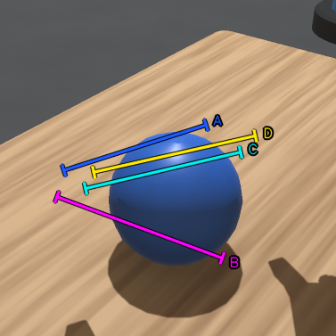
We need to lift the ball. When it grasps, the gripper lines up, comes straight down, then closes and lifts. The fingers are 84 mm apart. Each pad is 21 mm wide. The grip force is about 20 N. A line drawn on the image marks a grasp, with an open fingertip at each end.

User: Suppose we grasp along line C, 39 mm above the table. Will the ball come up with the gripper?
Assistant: Yes
